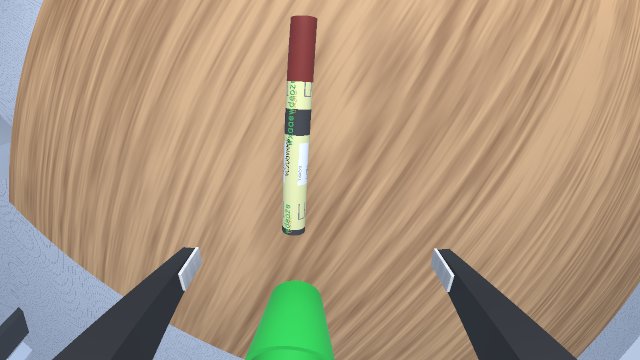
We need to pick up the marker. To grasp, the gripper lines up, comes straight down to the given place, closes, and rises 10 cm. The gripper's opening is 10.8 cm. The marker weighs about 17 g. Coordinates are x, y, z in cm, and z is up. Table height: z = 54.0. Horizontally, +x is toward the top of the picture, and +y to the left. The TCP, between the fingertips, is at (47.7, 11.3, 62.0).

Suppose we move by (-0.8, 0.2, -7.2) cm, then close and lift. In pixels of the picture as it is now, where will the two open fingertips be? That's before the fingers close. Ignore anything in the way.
(236, 207) and (392, 209)

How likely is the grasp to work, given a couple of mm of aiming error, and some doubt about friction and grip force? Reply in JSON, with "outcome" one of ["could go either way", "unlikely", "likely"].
{"outcome": "likely"}

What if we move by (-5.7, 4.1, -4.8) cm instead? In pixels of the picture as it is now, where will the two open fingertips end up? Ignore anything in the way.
(186, 282) and (335, 289)

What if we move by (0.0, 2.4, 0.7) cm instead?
(151, 258) and (385, 267)
